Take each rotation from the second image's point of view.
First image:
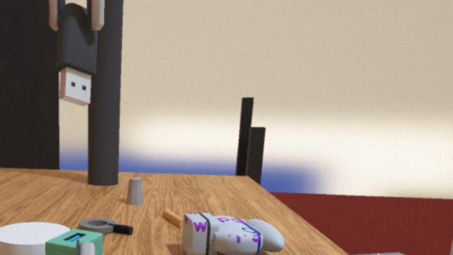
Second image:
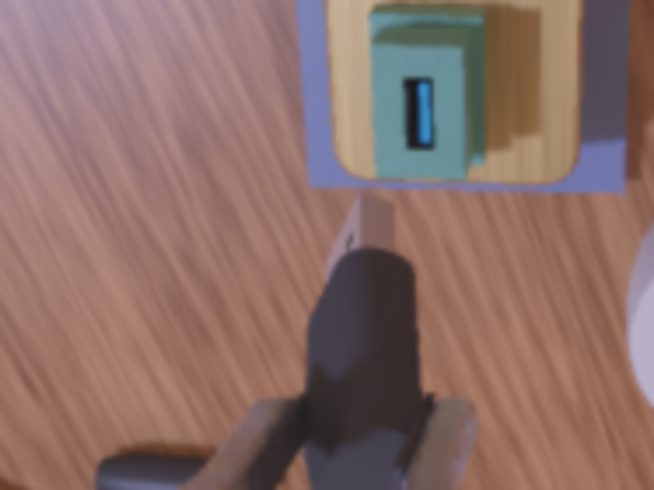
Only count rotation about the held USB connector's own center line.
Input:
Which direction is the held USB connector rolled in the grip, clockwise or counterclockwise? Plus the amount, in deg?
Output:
29° clockwise
